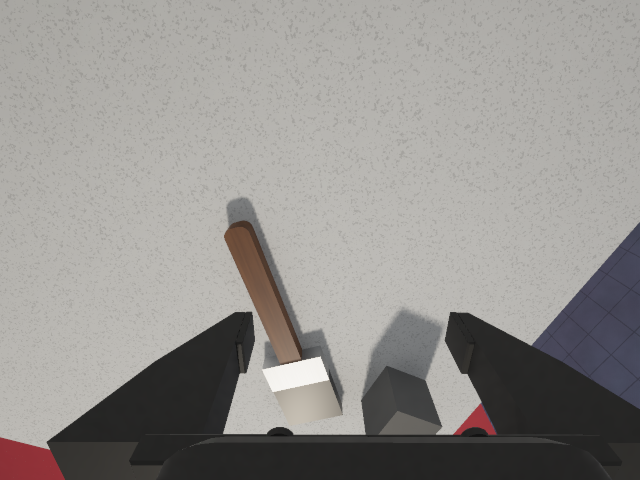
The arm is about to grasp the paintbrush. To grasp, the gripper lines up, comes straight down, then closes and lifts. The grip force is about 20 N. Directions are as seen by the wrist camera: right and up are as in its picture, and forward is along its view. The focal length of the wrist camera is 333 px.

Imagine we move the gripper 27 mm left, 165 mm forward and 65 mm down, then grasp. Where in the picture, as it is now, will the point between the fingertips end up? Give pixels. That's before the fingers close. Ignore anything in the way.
(299, 353)

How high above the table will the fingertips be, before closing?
5 mm

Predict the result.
It's held firmly, and lifts cleanly.

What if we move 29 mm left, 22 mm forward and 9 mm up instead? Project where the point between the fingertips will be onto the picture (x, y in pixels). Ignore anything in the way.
(273, 288)

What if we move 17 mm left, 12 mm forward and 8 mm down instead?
(300, 339)
